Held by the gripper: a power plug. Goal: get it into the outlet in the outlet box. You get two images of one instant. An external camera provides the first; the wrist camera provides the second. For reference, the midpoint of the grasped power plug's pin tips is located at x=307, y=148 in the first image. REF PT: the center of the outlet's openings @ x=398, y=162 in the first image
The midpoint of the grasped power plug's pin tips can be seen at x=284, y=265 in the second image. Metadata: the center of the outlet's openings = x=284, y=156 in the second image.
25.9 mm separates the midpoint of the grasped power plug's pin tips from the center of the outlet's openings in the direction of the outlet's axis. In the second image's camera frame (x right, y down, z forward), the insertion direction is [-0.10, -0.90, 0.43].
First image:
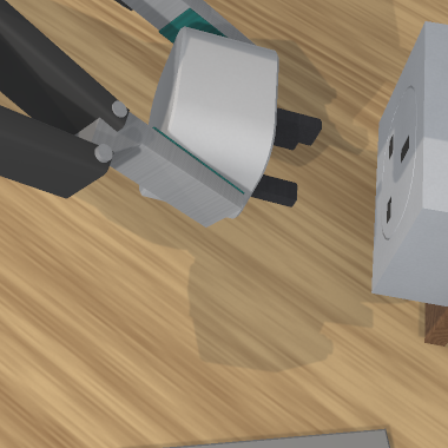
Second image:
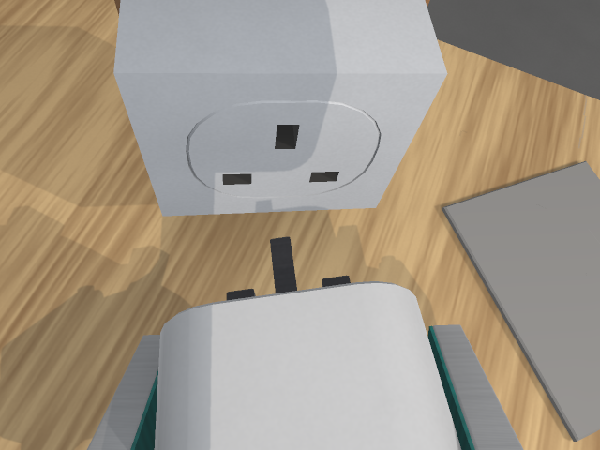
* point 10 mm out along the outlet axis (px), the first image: x=363, y=156
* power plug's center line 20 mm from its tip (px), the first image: x=243, y=131
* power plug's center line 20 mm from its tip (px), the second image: x=295, y=355
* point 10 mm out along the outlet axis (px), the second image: x=287, y=193
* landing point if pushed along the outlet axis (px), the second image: x=275, y=164
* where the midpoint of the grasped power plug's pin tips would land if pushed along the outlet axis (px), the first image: x=395, y=162

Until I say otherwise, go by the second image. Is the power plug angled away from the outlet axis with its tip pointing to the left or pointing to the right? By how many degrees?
2 degrees left

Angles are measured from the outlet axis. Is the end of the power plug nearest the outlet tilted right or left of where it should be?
left

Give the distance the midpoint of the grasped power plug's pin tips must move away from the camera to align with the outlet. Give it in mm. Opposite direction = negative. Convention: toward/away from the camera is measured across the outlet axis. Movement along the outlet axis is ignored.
-3.1

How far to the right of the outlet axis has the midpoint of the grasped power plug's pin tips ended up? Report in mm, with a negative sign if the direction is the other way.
-2.2

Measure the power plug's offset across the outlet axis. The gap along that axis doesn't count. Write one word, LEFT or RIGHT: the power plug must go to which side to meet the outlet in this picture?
RIGHT

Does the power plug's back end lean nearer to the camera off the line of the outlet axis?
yes

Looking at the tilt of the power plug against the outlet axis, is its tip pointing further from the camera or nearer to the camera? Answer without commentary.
further

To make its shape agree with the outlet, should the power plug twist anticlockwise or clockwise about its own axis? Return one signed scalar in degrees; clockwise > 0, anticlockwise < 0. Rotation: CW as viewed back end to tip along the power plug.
8

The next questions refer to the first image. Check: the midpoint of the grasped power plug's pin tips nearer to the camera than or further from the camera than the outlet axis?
further

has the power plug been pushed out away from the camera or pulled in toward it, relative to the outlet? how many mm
pushed out away from the camera, 3.8 mm

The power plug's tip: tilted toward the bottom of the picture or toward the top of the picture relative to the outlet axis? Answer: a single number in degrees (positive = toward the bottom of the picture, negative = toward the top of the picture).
5

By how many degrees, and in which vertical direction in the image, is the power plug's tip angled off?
5° down
